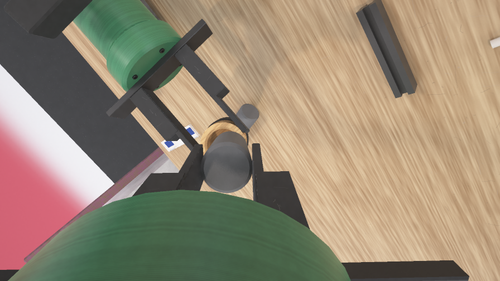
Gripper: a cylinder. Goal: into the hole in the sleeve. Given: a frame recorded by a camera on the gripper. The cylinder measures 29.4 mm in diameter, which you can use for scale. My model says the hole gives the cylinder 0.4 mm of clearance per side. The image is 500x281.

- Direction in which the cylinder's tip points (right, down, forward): [-0.06, -0.11, 0.99]
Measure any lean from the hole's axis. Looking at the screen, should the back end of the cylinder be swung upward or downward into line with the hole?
downward
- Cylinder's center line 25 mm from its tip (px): (229, 153)
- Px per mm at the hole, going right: 1.1
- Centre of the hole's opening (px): (223, 145)
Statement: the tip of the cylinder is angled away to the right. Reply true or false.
false
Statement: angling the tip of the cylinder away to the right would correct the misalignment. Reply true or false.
true
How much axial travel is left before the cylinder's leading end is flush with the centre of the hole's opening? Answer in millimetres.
Hard to tell when looking along the axis: roughly 12 to 37 mm. A side view would settle it.
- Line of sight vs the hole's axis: 11°
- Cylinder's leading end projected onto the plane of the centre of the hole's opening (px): (231, 145)
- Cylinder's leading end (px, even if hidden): (230, 148)
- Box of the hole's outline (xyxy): [206, 129, 240, 161]
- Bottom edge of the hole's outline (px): (223, 162)
